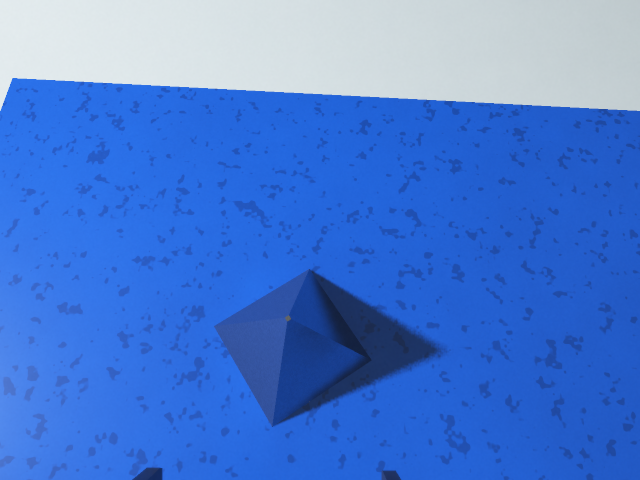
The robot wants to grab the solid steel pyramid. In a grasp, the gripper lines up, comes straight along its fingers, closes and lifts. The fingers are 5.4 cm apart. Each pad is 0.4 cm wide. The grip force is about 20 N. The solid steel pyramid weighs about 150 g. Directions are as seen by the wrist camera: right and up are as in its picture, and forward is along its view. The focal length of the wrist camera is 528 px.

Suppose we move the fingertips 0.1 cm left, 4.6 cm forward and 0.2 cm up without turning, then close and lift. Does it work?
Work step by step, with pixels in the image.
Open fingertips: (201, 408) and (363, 410)
Their height above the table: 0.5 cm
Way in: clear.
The fingers overlap it by 0.1 cm from their tips.
They meet a corner or a slope.
That's too steep for friction to hold.
Answer: No.

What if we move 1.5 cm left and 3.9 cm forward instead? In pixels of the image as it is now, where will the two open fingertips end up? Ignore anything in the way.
(152, 420) and (321, 422)
